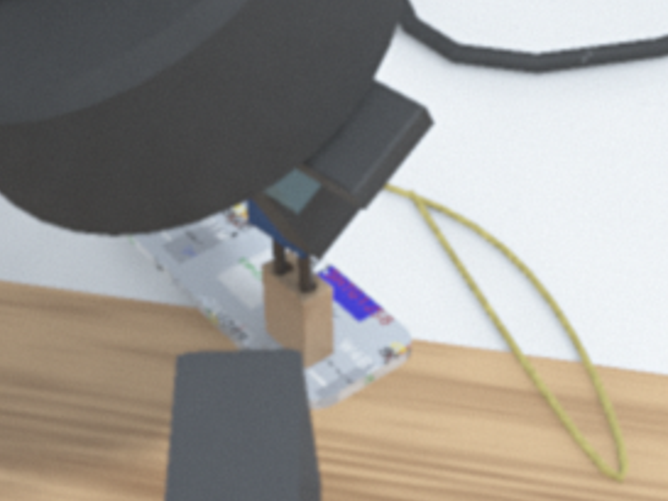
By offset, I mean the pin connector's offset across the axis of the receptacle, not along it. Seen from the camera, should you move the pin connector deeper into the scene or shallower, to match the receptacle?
Deeper

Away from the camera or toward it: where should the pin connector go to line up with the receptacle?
Away from it

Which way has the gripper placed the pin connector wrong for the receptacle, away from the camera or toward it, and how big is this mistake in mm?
Toward the camera, 1.7 mm.

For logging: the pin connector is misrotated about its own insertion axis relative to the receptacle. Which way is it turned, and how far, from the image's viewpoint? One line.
counterclockwise 7.4 degrees

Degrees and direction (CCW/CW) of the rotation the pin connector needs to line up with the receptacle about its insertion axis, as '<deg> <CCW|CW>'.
7.4 CW
